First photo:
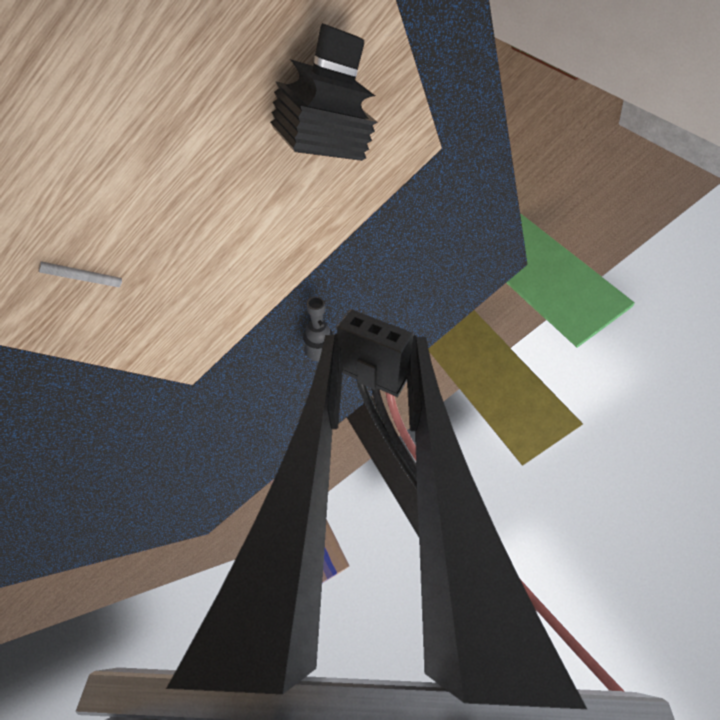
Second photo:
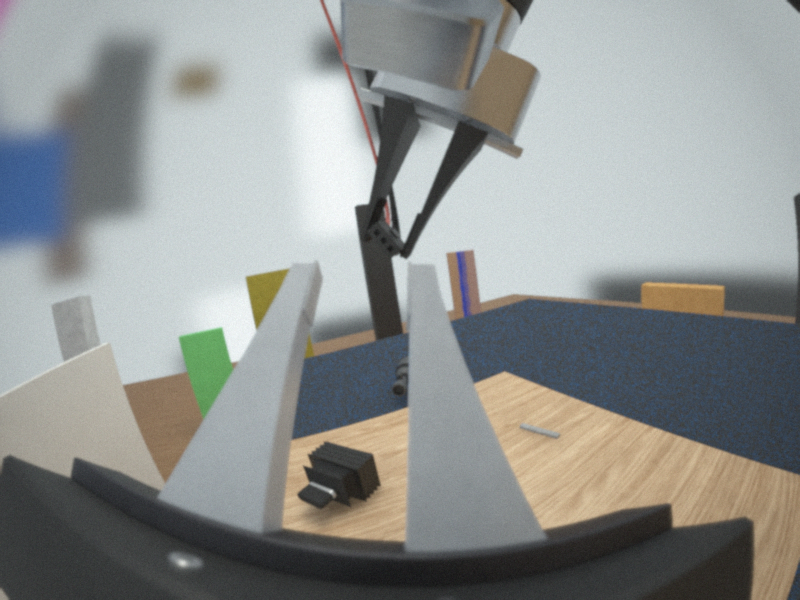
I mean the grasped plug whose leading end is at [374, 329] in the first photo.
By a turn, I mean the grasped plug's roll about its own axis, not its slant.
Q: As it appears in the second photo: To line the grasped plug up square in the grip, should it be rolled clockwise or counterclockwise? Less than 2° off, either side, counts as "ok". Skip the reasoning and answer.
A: Counterclockwise

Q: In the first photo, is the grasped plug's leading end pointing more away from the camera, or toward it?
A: Toward

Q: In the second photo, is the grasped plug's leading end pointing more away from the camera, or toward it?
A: Toward
